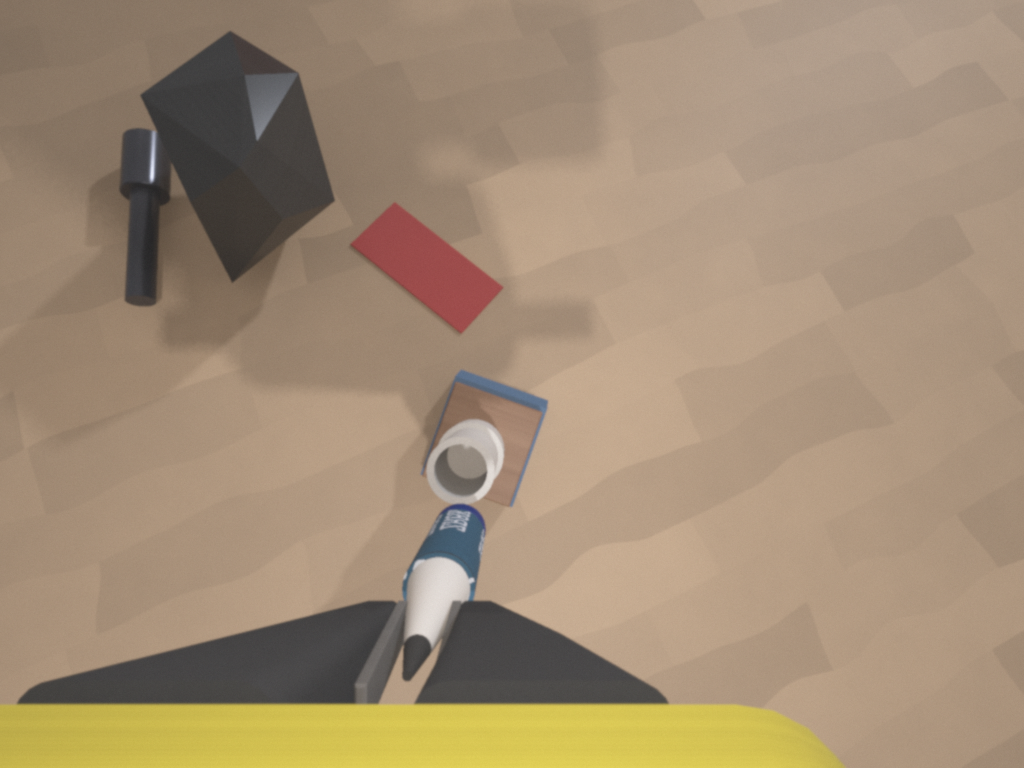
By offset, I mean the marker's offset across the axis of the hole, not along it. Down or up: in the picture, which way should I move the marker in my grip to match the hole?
up
